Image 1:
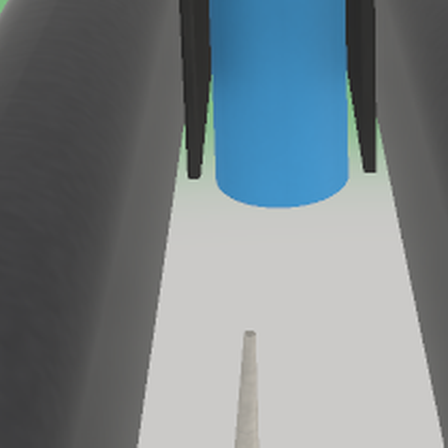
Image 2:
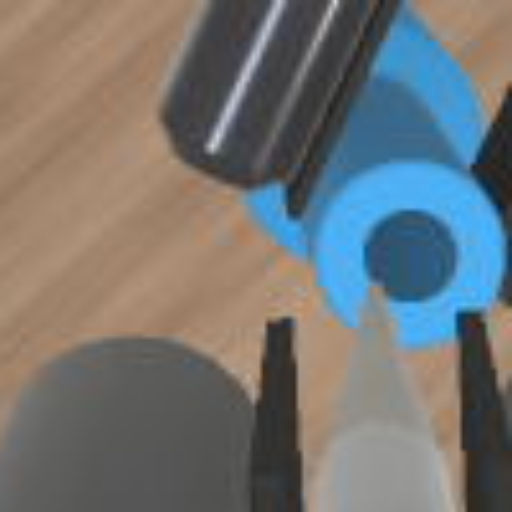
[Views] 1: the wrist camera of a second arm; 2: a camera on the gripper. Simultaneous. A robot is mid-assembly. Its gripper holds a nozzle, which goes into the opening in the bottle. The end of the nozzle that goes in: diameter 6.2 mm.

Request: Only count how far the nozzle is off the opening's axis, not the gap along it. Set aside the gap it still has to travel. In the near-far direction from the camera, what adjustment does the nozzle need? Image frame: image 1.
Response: Move it nearer the camera.
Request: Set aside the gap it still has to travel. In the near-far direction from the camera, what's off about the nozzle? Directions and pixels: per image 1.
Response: It's too far from the camera.
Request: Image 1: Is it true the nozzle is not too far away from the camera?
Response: No
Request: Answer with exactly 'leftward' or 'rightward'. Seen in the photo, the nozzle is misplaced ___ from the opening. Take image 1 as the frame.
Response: leftward
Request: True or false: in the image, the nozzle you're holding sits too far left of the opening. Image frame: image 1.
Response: True
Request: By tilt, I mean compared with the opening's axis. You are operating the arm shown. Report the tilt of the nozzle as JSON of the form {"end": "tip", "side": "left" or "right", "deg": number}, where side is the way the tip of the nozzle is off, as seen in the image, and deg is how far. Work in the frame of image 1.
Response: {"end": "tip", "side": "right", "deg": 3}
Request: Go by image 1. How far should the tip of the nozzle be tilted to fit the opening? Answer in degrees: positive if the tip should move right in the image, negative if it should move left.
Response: -3°
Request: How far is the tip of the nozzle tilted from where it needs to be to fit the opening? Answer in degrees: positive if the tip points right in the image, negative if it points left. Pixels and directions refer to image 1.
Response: +3°
